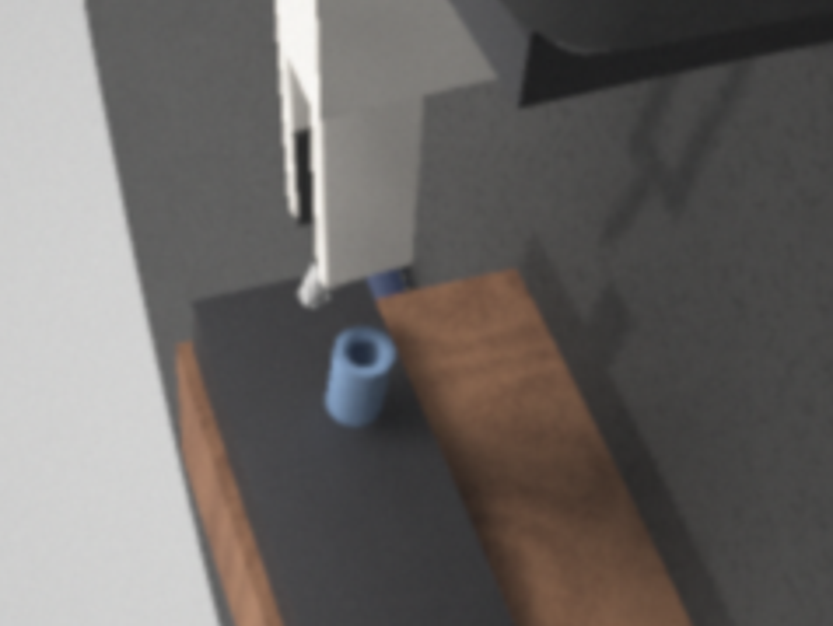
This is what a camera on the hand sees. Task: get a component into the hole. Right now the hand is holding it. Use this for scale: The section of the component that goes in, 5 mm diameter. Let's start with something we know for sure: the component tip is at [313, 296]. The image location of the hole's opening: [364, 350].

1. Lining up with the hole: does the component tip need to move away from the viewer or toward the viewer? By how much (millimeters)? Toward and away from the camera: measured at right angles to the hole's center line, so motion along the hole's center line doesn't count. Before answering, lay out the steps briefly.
Tip at [313, 296], hole at [364, 350]
Gap along the axis ≈ 5.1 mm
Pushed straight in, it lands at [311, 313]
Its miss has a component of 28.7 px away from the viewer
Scale that way ≈ 4.8 px/mm
Offset = 28.7 / 4.8 = 6.0 mm
So: 6.0 mm toward
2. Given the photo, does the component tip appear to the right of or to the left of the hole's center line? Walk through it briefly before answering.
Tip at [313, 296], hole at [364, 350]
Gap along the axis ≈ 5.1 mm
Pushed straight in, it lands at [311, 313]
Its miss has a component of 58.5 px to the left
Scale that way ≈ 5.86 px/mm
Offset = 58.5 / 5.86 = 10.0 mm
So: left
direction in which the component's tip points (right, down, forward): [-0.28, 0.38, 0.88]
